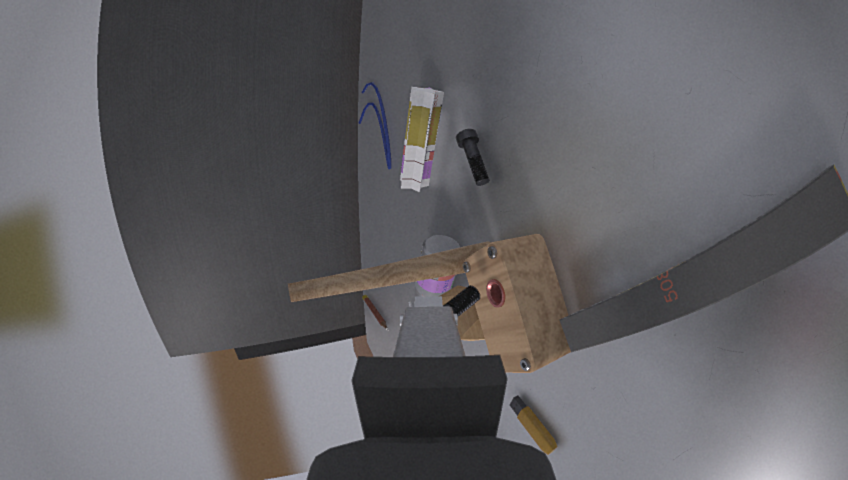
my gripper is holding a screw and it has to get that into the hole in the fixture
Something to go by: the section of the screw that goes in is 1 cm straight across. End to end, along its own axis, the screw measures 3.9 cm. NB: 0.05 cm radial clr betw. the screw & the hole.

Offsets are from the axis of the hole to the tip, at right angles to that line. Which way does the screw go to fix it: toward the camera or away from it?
Toward the camera, 6.8 mm.
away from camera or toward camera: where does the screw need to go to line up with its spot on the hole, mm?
toward camera, 6.8 mm
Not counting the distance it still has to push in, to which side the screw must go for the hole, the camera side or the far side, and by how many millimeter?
To the camera side, 6.8 mm.
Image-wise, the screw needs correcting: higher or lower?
Lower
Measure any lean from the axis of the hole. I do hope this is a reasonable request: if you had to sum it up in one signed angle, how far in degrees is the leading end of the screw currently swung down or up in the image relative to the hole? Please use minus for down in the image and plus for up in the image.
+20°
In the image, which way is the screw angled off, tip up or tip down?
Tip up
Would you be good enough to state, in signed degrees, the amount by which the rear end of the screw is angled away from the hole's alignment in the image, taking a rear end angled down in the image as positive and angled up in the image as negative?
+20°
